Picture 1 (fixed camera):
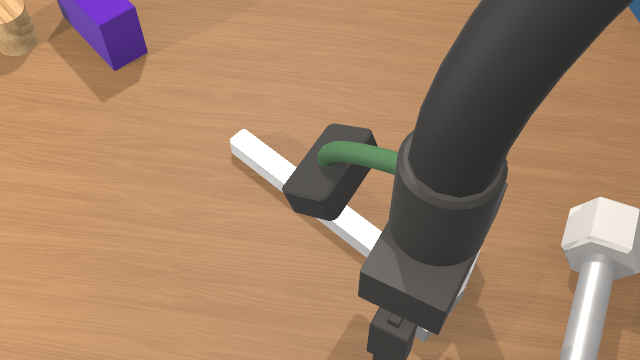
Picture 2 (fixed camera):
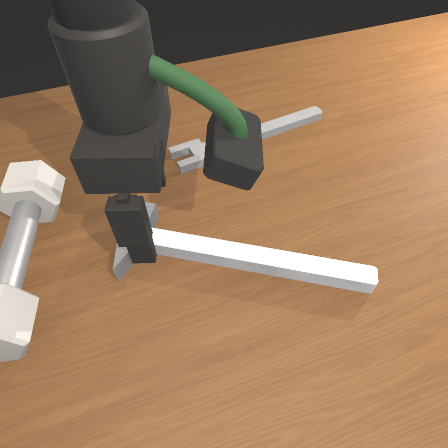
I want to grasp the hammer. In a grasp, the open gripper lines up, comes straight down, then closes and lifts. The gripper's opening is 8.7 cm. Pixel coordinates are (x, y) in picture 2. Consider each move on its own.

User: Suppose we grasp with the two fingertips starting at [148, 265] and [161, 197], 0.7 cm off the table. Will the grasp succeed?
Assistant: Yes.

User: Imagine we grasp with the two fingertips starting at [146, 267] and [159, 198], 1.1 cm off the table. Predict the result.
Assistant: It's held firmly, and lifts cleanly.

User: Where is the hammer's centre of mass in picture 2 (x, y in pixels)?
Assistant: [152, 237]

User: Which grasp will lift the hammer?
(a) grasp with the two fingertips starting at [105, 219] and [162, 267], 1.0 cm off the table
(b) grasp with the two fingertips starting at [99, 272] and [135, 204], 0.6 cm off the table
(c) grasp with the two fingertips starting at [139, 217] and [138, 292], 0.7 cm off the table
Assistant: (a)

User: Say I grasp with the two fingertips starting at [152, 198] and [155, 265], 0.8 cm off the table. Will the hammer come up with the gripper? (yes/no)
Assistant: yes

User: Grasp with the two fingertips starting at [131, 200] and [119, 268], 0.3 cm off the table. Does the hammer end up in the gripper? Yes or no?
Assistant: No

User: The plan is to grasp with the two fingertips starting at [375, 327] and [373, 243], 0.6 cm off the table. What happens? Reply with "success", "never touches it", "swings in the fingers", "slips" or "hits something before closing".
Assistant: swings in the fingers

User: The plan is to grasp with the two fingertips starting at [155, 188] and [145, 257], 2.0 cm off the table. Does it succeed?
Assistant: No.

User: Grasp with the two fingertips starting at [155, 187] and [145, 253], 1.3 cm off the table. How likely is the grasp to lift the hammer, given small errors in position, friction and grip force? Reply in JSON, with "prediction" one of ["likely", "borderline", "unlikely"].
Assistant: {"prediction": "likely"}
